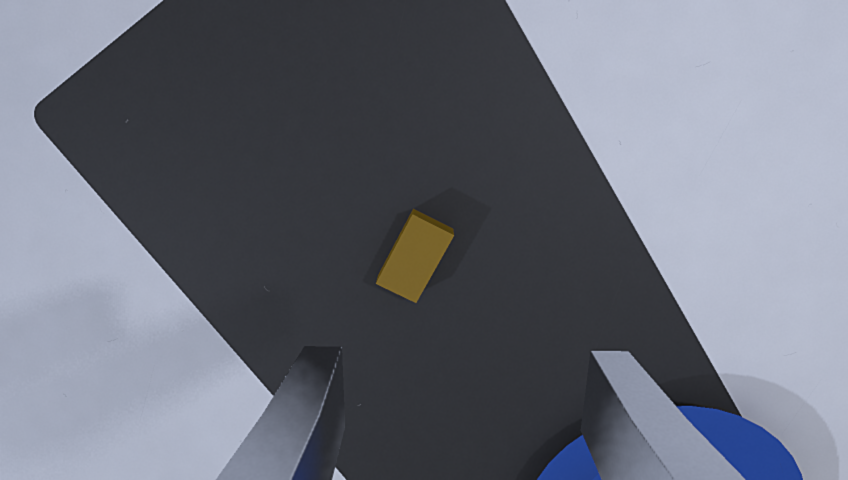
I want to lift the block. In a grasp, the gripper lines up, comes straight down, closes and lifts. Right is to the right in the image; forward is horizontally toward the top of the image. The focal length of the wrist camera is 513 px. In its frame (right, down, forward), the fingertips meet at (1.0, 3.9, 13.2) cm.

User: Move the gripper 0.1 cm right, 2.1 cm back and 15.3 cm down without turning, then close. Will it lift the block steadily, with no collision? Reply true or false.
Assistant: false

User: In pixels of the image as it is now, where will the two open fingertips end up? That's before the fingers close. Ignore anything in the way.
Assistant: (391, 261) and (503, 263)

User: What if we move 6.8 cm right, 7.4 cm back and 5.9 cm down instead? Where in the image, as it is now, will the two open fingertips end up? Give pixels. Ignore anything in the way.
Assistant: (541, 463) and (694, 466)

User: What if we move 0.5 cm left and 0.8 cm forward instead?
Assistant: (322, 360) and (568, 364)

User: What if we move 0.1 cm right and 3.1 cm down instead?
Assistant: (361, 330) and (558, 334)

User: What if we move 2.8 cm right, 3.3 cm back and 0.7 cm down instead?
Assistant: (448, 473) and (663, 477)

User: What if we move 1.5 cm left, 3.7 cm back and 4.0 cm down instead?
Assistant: (323, 412) and (498, 415)

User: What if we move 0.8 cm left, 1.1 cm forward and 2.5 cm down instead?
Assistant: (329, 307) and (538, 310)

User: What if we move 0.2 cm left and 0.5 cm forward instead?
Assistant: (334, 372) and (578, 376)

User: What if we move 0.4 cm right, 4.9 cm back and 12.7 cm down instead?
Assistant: (394, 328) and (513, 330)
